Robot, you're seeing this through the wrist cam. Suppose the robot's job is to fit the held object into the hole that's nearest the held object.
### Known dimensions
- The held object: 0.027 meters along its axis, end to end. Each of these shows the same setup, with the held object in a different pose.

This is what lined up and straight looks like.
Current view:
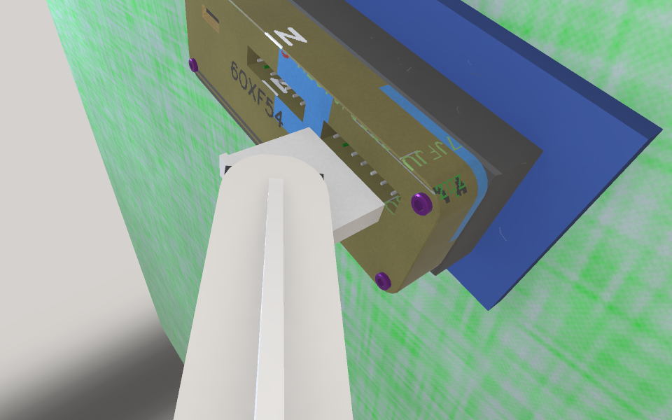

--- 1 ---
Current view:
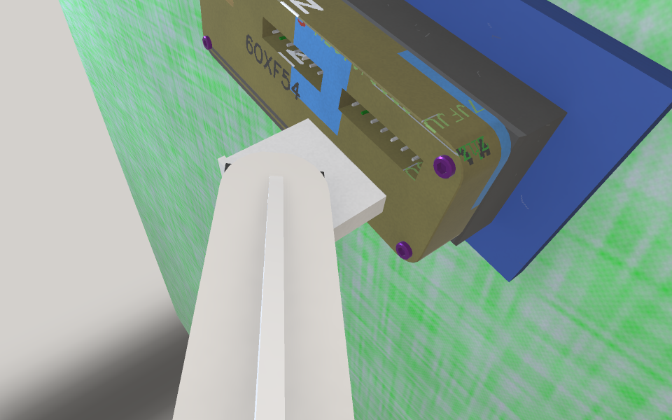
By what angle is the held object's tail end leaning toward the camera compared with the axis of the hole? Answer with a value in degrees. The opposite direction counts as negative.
-5.4
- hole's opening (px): (377, 132)
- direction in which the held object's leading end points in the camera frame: [0.80, -0.48, 0.38]
